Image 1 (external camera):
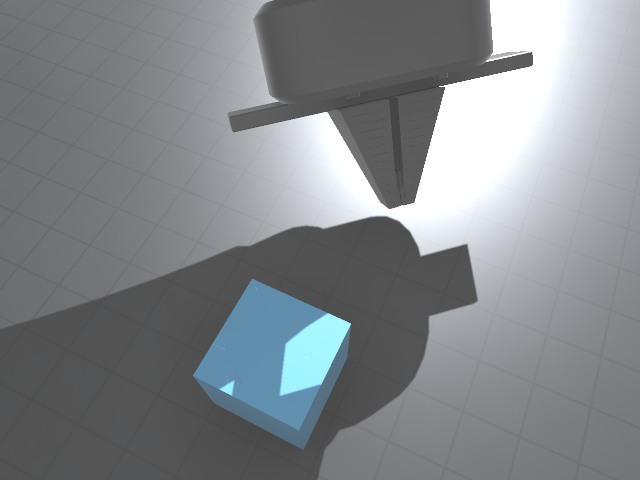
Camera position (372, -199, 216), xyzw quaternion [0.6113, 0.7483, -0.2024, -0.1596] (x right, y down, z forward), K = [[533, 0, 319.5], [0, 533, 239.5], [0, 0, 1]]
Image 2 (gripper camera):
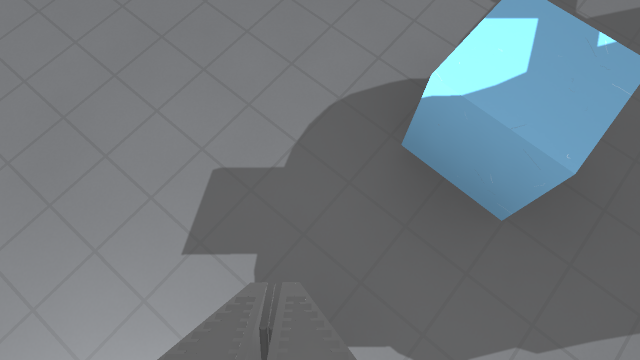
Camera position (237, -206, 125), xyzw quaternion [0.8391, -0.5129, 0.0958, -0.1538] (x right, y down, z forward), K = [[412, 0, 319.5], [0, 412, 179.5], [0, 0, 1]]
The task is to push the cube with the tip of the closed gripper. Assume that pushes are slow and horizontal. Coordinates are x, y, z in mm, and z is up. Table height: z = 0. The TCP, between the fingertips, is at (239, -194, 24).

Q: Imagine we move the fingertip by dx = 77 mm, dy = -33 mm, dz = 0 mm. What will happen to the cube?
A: It slides along with almost no turn.
